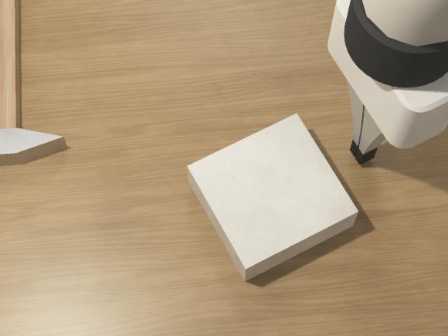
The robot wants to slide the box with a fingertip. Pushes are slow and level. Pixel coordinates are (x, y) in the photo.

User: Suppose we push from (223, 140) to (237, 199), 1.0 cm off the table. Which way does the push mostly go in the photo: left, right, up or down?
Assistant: down

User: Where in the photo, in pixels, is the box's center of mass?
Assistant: (271, 196)

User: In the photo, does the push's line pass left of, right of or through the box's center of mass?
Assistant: Left of it

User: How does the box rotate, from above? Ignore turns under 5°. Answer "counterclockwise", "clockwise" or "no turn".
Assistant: counterclockwise
